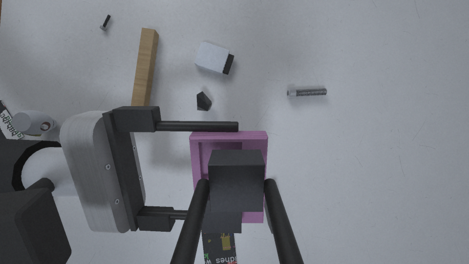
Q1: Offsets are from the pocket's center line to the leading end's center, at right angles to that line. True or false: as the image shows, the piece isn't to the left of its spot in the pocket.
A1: True
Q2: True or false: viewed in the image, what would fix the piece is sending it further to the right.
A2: False
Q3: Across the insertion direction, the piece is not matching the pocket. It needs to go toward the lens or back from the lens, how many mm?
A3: Back from the lens, 2.6 mm.
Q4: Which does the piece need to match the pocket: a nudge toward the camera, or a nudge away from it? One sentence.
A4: It needs a nudge away from the camera.
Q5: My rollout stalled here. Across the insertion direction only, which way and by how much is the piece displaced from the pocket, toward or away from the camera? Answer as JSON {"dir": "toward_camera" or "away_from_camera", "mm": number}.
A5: {"dir": "toward_camera", "mm": 2.6}
